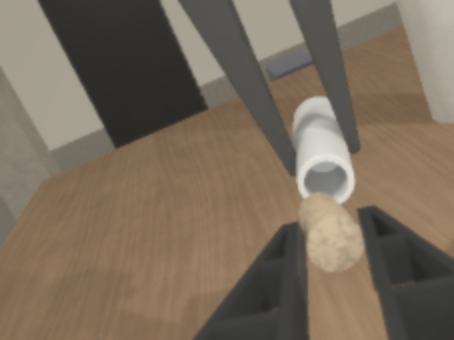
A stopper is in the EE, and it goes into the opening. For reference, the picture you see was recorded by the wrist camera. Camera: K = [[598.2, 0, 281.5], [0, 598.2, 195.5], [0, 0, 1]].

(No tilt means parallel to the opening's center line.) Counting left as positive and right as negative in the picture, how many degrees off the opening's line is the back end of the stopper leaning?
-7°

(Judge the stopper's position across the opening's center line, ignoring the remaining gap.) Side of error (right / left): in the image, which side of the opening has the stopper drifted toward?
Left

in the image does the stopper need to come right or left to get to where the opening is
right

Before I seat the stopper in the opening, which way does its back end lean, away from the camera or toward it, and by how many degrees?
Toward the camera, by 7 degrees.

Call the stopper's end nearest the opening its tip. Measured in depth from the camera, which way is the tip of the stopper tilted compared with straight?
Away from the camera

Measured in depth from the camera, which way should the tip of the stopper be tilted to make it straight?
Toward the camera
